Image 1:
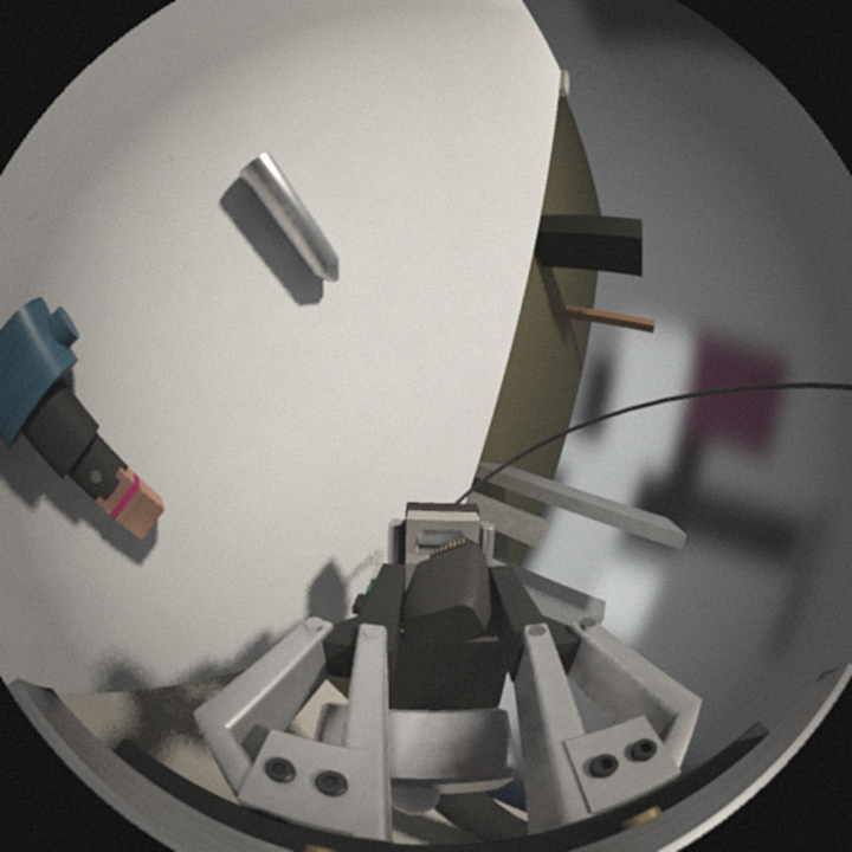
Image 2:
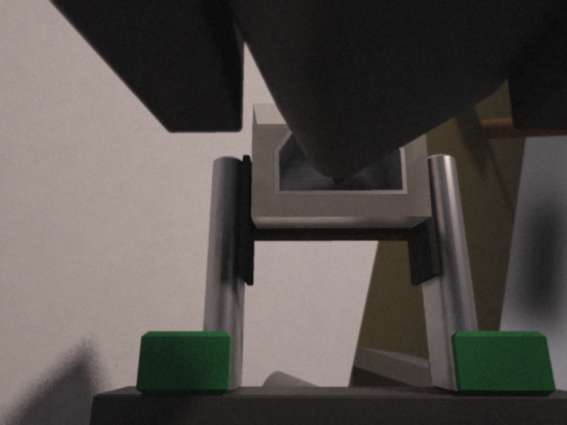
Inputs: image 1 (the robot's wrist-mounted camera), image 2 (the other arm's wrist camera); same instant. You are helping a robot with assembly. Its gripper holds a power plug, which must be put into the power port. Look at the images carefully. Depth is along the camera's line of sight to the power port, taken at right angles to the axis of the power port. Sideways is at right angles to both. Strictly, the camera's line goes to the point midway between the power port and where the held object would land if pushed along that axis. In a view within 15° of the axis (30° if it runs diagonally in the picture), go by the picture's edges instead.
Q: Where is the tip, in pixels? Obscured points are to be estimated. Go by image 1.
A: x=455, y=555

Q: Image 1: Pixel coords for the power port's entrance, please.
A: x=442, y=543

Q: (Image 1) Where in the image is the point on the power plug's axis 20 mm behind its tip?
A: x=450, y=581

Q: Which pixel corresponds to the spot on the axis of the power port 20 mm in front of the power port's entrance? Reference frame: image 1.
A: x=444, y=562

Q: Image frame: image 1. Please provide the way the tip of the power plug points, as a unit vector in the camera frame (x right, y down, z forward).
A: [0.16, -0.11, 0.98]

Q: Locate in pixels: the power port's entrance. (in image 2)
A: x=339, y=158

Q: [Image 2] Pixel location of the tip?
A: x=379, y=115

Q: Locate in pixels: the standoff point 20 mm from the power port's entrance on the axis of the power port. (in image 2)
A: x=353, y=113

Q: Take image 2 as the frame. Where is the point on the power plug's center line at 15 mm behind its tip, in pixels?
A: x=386, y=72

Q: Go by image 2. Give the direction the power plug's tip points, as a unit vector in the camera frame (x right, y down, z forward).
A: [0.17, 0.13, 0.98]

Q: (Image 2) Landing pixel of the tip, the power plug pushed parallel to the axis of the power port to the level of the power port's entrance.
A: x=363, y=150

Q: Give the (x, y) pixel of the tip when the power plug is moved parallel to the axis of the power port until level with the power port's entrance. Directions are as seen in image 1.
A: x=452, y=540

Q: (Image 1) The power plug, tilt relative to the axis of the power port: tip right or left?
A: right

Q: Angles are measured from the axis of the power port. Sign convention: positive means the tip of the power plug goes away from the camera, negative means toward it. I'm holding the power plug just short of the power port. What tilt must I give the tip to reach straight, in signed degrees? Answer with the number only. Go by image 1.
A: 2

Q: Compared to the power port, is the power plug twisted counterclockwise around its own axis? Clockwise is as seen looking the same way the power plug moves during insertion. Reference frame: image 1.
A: yes

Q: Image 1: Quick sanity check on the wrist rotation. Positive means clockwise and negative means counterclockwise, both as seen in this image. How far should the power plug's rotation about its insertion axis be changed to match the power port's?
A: 29°
